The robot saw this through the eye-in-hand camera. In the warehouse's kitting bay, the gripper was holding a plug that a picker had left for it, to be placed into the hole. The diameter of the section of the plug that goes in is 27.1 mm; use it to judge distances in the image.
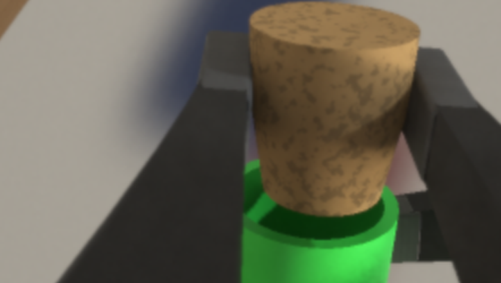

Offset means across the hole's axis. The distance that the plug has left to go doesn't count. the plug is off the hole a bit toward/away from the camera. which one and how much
toward, 1.4 mm
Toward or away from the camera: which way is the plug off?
Toward the camera
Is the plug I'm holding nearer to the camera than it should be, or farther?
It's nearer than it should be.
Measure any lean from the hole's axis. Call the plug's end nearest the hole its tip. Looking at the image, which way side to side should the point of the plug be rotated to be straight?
Left
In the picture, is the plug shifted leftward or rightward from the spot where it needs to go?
It's shifted rightward.
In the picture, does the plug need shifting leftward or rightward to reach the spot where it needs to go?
It needs shifting leftward.
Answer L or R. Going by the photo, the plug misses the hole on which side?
R
